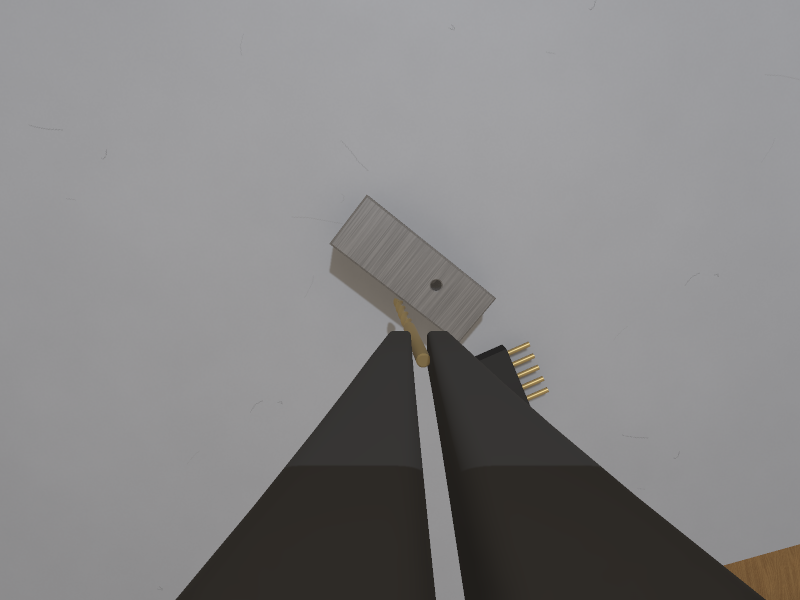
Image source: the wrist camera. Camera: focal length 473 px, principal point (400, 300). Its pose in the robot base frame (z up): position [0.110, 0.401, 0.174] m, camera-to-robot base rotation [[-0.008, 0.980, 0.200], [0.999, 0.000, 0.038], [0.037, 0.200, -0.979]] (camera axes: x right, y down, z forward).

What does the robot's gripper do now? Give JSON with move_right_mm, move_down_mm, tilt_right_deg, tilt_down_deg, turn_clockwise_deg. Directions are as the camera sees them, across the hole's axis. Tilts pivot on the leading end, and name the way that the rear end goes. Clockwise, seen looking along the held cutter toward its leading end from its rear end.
{"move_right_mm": 13.1, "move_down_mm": -5.4, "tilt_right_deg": -3, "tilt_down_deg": 0, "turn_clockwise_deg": 0}
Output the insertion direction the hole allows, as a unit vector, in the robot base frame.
[0.00, 0.00, -1.00]
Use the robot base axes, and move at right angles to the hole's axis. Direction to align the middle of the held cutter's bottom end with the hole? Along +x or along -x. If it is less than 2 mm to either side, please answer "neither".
-x
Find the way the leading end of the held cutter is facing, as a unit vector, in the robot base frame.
[-0.01, -0.06, -1.00]
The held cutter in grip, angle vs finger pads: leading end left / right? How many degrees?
left, 6 degrees
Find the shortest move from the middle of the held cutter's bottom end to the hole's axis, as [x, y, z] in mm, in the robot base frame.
[-5.5, 13.1, 0.0]
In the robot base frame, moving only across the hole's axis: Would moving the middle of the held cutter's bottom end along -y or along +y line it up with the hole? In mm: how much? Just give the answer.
+y, 13 mm
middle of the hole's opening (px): (436, 285)
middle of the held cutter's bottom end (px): (397, 301)
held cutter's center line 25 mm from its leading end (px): (405, 319)
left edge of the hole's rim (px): (430, 285)
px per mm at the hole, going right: 2.9
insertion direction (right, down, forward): [-0.04, -0.20, 0.98]
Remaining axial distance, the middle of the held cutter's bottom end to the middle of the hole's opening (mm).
Unclear from nearly end-on: roughly 0 to 7 mm. A side view would help.
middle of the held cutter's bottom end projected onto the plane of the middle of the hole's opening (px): (397, 301)
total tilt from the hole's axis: 3 degrees
